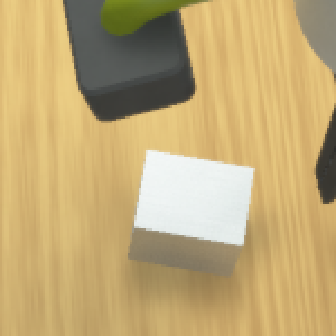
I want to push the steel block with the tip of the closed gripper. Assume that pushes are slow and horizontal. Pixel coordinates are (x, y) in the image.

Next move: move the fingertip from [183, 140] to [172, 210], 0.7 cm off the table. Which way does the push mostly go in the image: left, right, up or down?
down

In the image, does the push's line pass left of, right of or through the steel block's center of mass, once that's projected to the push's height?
Left of it

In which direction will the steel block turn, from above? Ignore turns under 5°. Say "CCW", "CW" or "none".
CCW
